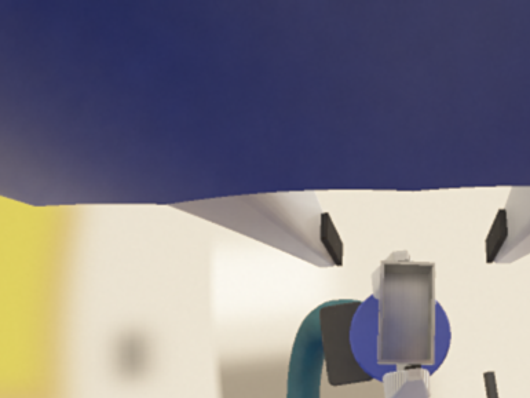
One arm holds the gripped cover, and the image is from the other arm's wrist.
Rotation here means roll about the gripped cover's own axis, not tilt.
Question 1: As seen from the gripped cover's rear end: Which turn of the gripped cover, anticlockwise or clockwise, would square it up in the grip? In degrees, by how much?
8° clockwise
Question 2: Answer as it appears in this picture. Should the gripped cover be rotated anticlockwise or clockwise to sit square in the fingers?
anticlockwise
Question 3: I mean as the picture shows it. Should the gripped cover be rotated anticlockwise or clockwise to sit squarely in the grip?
anticlockwise
